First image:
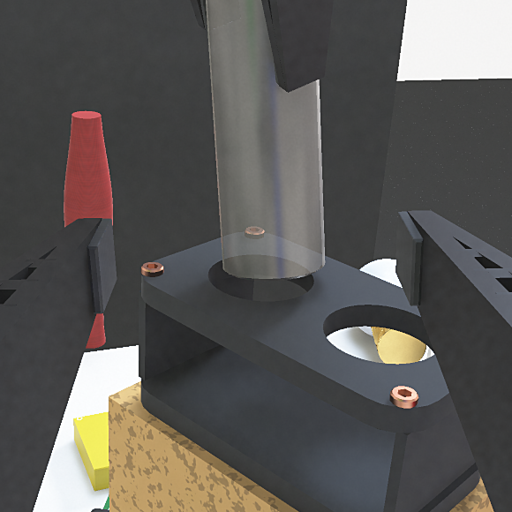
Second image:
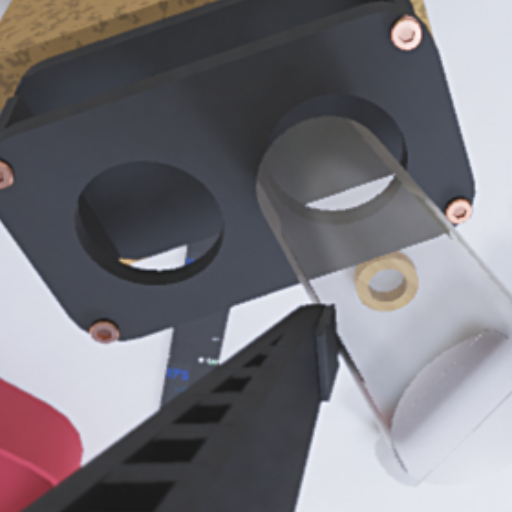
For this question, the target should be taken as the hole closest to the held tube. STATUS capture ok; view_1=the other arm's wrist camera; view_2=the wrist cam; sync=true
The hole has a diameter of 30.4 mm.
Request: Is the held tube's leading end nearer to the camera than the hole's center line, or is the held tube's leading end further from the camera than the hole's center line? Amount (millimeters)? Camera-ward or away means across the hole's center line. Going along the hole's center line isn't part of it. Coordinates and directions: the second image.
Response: Further, 1.3 mm
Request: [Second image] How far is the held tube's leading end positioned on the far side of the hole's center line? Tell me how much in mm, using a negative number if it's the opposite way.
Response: 1.3
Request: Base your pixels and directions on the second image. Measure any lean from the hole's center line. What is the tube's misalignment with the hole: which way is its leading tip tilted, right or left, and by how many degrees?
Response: Left, 12 degrees
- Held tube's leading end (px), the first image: (274, 267)
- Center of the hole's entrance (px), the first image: (261, 276)
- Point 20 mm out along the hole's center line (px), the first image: (265, 211)
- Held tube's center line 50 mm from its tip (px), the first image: (265, 87)
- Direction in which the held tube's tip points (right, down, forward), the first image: [0.05, 0.97, 0.26]
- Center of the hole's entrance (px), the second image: (337, 162)
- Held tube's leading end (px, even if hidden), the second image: (323, 180)
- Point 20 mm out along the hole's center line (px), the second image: (348, 207)
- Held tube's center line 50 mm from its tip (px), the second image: (409, 305)
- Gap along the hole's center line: 4.0 mm
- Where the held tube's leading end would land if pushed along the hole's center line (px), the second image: (321, 171)
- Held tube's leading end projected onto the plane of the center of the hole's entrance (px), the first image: (273, 280)
